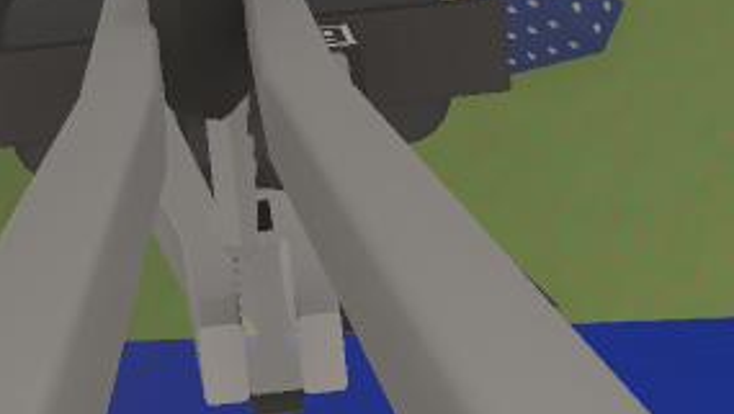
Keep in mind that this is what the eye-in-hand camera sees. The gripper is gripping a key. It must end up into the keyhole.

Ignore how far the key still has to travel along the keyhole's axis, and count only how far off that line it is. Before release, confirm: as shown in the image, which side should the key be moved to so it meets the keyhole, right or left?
Right
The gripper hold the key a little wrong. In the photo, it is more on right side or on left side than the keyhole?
Left side
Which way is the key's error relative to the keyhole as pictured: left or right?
Left
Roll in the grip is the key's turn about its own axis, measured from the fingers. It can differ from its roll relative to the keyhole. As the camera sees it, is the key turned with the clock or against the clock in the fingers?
with
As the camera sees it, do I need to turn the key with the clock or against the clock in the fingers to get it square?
against
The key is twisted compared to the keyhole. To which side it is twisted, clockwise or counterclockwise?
Clockwise
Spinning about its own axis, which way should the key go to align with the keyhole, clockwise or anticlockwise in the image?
It should go anticlockwise.
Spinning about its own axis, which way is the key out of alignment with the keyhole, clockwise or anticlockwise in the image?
It's out clockwise.
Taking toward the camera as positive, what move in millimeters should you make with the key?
-8.2 mm
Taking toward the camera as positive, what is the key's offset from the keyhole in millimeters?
8.2 mm
